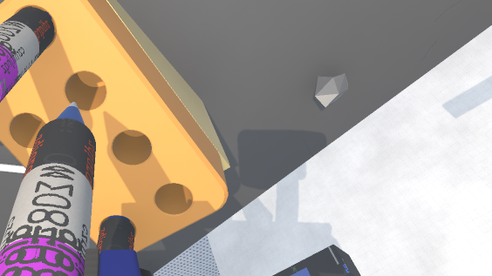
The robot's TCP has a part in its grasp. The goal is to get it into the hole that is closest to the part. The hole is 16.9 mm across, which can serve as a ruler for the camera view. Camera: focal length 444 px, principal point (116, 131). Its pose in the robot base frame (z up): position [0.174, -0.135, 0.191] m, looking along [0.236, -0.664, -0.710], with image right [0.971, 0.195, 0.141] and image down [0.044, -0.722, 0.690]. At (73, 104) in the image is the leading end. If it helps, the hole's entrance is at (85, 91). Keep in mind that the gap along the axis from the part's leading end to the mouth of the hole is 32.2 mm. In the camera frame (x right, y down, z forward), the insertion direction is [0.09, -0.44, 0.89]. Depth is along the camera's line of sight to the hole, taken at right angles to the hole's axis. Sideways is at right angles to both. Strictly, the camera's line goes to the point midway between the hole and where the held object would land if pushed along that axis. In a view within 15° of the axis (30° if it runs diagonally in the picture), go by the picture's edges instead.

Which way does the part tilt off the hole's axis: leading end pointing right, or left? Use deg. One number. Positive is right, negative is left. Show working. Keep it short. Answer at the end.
Leading end at (73, 104)
50 mm back along its center line: (57, 189)
If it were straight, that would be at (35, 188)
The difference has a component of 20.6 px right
At about 4.35 px/mm, that's 20.6 / 4.35 = 4.7 mm
Its back end leans asin(4.7 / 50) = 5° that way, so its leading end points left
So: -5
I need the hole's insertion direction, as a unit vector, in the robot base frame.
[0.28, -0.25, -0.93]
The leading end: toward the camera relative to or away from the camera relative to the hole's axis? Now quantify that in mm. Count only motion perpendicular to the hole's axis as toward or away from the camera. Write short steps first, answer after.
Leading end at (73, 104), hole at (85, 91)
Gap along the axis ≈ 32.2 mm
Pushed straight in, it lands at (88, 72)
Its miss has a component of 18.9 px toward the camera
Scale that way ≈ 2.32 px/mm
Offset = 18.9 / 2.32 = 8.1 mm
So: Toward, 8.1 mm
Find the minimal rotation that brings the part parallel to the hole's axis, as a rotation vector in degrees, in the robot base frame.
[1, -6, 2]
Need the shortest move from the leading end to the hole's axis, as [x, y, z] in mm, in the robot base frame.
[-0.2, -8.1, 2.1]
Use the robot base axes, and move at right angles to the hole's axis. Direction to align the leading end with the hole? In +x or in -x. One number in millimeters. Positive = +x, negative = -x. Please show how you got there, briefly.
Move right ≈ 2.0 mm, along [0.93, -0.18, 0.33]
Move away from the camera ≈ 8.1 mm, along [-0.25, -0.95, 0.18]
x: 2.0 × 0.93 + 8.1 × -0.25 = -0.2 mm
So: -0.2
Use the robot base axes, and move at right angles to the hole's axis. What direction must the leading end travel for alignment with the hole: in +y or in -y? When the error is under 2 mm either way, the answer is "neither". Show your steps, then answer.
Move right ≈ 2.0 mm, along [0.93, -0.18, 0.33]
Move away from the camera ≈ 8.1 mm, along [-0.25, -0.95, 0.18]
y: 2.0 × -0.18 + 8.1 × -0.95 = -8.1 mm
So: -y
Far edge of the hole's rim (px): (77, 109)
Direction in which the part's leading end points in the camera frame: [-0.01, -0.45, 0.89]
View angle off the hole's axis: 23°
